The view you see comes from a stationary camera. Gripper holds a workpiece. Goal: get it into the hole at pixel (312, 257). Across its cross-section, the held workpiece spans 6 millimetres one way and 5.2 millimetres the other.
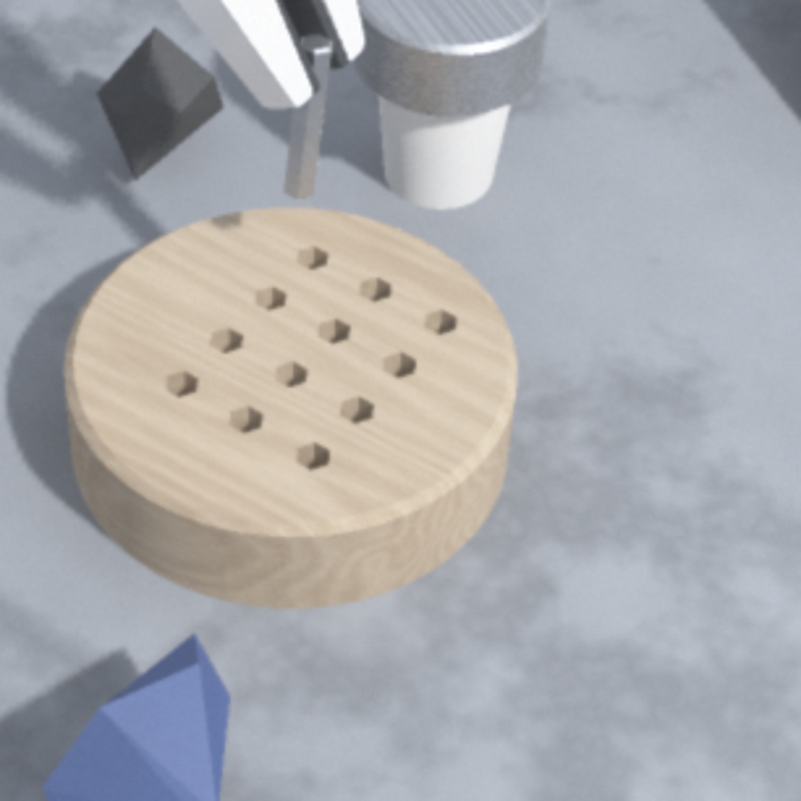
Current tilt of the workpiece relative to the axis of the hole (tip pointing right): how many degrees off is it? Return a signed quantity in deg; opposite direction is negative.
-5
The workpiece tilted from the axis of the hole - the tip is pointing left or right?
Left
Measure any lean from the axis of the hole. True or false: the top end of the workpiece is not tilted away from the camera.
False
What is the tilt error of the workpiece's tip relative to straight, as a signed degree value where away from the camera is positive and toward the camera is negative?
-7°
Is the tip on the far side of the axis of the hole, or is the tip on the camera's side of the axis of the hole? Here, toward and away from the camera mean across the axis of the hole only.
Camera's side
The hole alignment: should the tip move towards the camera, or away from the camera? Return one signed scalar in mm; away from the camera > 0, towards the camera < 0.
4
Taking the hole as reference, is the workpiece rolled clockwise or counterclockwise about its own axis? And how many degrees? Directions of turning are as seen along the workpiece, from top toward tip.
0 degrees
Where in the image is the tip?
(298, 191)
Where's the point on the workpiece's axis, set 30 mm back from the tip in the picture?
(316, 43)
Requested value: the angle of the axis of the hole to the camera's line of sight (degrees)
46 degrees
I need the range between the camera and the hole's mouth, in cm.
39.7 cm
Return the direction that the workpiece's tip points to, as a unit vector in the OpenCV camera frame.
[-0.08, 0.77, 0.63]
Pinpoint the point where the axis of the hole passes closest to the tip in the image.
(314, 175)
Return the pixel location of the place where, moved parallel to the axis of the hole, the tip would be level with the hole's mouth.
(297, 273)
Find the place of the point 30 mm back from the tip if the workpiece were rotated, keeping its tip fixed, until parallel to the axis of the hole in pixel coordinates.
(301, 55)
